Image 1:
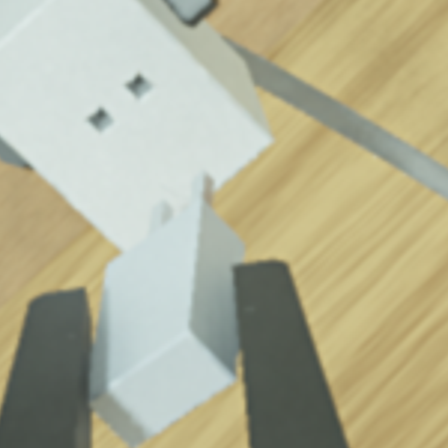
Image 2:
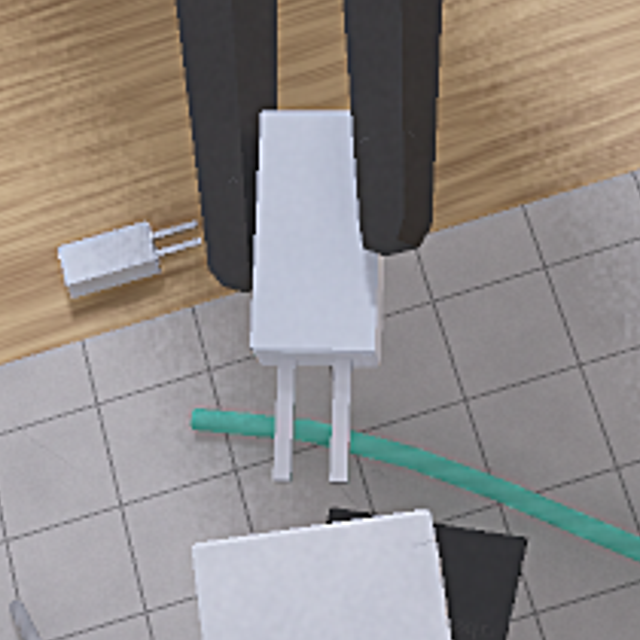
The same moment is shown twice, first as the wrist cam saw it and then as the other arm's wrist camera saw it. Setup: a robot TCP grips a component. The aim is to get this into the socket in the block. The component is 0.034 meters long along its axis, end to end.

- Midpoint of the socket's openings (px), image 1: (120,104)
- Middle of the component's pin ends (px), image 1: (183,193)
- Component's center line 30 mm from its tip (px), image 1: (162,368)
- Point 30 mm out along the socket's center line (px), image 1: (144,231)
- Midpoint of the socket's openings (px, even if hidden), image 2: (310,552)
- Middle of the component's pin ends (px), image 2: (310,482)
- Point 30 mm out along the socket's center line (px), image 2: (265,216)
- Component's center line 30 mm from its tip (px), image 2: (324,158)
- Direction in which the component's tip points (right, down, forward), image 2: [-0.03, 0.99, -0.15]
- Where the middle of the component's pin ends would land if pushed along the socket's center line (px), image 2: (322,565)
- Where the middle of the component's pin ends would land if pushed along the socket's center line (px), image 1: (175,163)

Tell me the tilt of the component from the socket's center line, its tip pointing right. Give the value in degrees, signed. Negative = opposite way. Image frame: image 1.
9.7

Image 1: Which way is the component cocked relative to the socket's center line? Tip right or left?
Right

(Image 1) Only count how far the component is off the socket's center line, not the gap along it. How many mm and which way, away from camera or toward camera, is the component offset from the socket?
7 mm away from the camera.

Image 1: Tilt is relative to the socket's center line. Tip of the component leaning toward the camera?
Yes

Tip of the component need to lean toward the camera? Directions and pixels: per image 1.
No

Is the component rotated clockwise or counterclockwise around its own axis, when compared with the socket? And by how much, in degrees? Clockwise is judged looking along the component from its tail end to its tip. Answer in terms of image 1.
Clockwise, 1.6 deg

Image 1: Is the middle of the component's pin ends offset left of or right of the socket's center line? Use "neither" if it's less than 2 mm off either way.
Right

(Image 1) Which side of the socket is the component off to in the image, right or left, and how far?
Right, 4 mm

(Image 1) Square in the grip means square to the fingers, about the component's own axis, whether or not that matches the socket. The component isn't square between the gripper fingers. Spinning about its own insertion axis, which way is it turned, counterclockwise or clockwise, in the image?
counterclockwise
